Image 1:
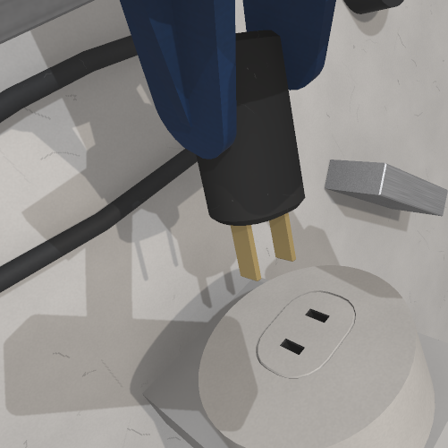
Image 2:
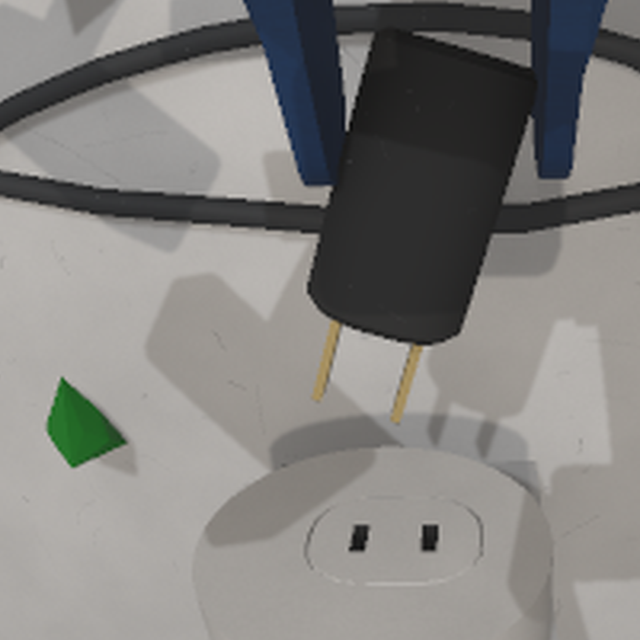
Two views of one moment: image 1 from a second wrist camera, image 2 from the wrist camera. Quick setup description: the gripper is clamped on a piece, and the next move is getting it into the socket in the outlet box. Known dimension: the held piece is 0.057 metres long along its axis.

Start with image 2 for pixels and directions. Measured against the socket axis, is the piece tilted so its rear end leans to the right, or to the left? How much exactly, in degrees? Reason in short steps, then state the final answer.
Tip at (357, 404)
50 mm back along its center line: (446, 93)
If it were straight, that would be at (329, 82)
The difference has a component of 116.1 px to the right
At about 7.21 px/mm, that's 116.1 / 7.21 = 16.1 mm
Its rear end leans asin(16.1 / 50) = 19° that way, so its tip points to the left
Answer: Right, 19 degrees
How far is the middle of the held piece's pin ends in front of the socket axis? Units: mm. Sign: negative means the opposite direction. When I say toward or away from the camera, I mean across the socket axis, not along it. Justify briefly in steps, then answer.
Image 2: tip at (357, 404), socket at (394, 537)
Image 1: tip at (269, 268), socket at (305, 330)
Let g be the gap along the axis, d the offset away from image 2's camera, and s the offset to the right in image 2
s ≈ -3.9 mm
In image 2 it looks 21.6 mm out along the axis: 0.78 g + 0.62 d + 0.01 s = 21.6
In image 1 it looks -1.5 mm across the axis (right is positive): -0.67 d + 0.74 s = -1.5
Solving: g = 29.4 mm, d = -2.1 mm
Answer: 2.1
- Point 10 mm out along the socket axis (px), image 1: (293, 307)
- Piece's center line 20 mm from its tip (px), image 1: (255, 194)
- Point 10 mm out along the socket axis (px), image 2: (390, 493)
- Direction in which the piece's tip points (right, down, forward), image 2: [-0.28, 0.90, 0.34]
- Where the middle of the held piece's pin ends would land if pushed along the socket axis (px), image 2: (373, 547)
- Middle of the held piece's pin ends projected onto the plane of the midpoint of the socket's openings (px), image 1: (305, 342)
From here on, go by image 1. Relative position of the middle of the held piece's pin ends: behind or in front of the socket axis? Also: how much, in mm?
In front, 4.2 mm
